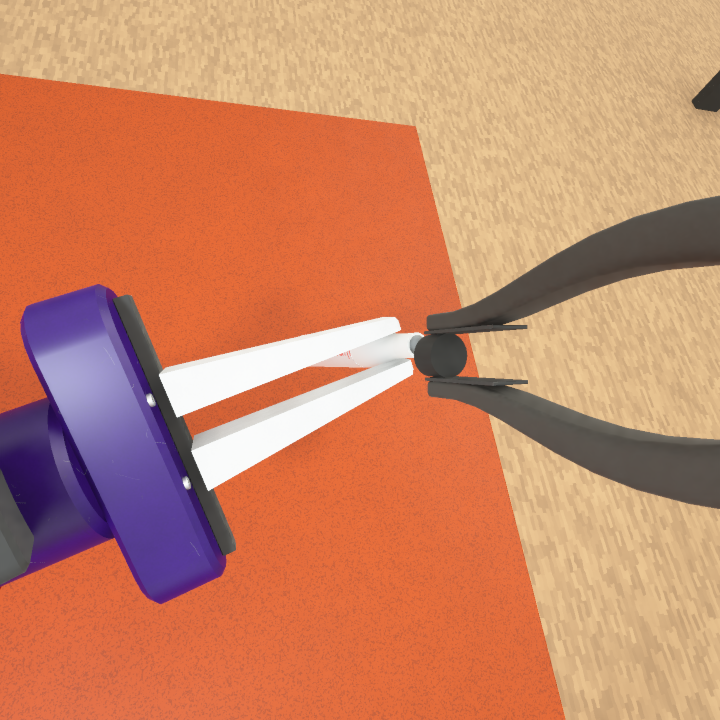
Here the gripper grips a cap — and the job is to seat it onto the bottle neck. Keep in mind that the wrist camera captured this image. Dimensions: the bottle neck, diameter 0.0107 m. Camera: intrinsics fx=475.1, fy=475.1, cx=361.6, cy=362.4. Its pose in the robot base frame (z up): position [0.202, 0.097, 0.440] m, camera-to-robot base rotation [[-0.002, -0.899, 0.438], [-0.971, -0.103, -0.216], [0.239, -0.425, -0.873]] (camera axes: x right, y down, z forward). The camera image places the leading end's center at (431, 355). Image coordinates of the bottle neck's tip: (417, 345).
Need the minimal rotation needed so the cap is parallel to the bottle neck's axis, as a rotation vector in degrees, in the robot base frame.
[5, 1, 3]
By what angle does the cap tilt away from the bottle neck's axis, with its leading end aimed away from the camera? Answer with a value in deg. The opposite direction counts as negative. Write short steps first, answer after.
Leading end at (431, 355)
10 mm back along its center line: (445, 355)
If it were straight, that would be at (448, 355)
The difference has a component of 2.1 px closer to the camera
At about 1.99 px/mm, that's 2.1 / 1.99 = 1.1 mm
Its tail end leans asin(1.1 / 10) = 6° that way, so its leading end points farther from the camera
Answer: 6
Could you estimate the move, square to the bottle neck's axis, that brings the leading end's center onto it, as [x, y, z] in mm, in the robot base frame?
[4.4, -0.8, 1.6]
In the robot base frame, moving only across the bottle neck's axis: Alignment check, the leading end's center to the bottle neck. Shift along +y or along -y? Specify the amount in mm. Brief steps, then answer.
Move down in the image ≈ -4.5 mm, along [-0.89, -0.14, -0.44]
Move farther from the camera ≈ 1.5 mm, along [0.26, -0.94, -0.23]
y: -4.5 × -0.14 + 1.5 × -0.94 = -0.8 mm
Answer: -y, 0.8 mm
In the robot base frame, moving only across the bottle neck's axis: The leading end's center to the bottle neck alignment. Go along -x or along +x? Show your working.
Move down in the image ≈ -4.5 mm, along [-0.89, -0.14, -0.44]
Move farther from the camera ≈ 1.5 mm, along [0.26, -0.94, -0.23]
x: -4.5 × -0.89 + 1.5 × 0.26 = 4.4 mm
Answer: +x
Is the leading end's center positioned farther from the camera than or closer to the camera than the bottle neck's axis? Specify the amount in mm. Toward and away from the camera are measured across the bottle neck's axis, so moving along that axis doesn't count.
closer, 1.5 mm
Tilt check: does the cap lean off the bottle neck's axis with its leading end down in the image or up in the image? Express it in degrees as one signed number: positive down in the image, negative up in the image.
0
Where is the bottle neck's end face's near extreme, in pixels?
(407, 345)
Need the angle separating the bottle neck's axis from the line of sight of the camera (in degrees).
38°
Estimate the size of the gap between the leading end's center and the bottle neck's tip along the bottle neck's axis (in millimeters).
10.4 mm
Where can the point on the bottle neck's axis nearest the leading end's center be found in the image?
(433, 344)
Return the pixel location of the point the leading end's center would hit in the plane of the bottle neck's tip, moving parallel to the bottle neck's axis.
(415, 355)
